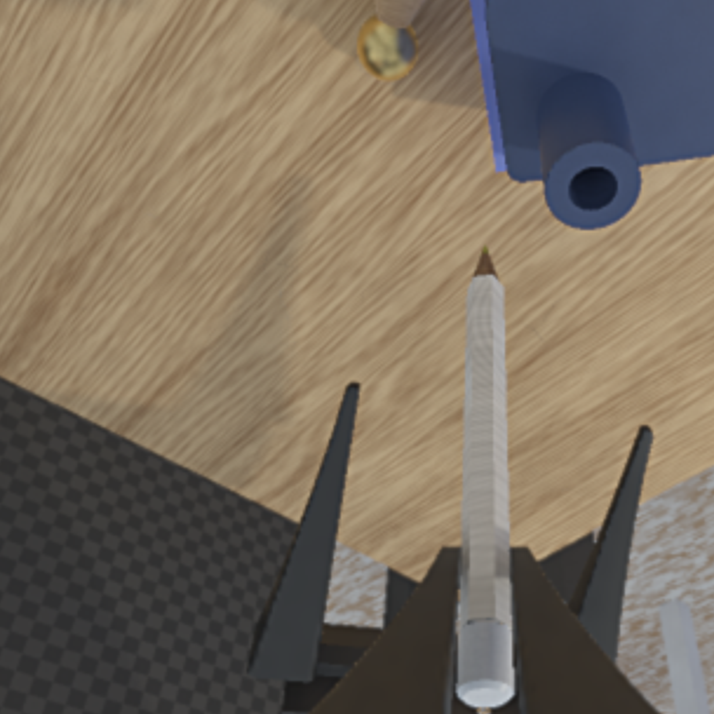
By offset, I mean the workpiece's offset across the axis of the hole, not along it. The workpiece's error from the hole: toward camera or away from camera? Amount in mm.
Away from camera, 6.9 mm.
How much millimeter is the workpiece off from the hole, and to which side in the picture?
30.2 mm to the left
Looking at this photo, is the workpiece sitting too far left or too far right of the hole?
It's sitting too far left.
